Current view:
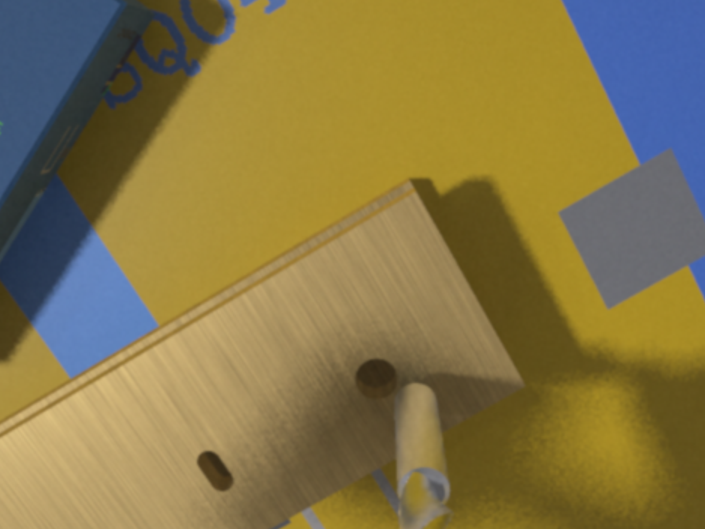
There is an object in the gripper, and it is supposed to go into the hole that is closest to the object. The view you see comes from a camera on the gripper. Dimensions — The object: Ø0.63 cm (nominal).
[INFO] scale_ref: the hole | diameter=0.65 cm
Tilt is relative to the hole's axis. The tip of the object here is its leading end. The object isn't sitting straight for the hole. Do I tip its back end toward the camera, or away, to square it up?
Toward

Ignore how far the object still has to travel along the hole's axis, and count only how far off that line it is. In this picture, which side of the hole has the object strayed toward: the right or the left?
It has strayed toward the right.

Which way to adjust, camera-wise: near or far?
Near.

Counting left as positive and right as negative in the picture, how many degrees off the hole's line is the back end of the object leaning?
1.8°

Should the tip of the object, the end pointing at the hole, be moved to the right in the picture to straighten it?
No

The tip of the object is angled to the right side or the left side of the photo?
It is angled to the right side.
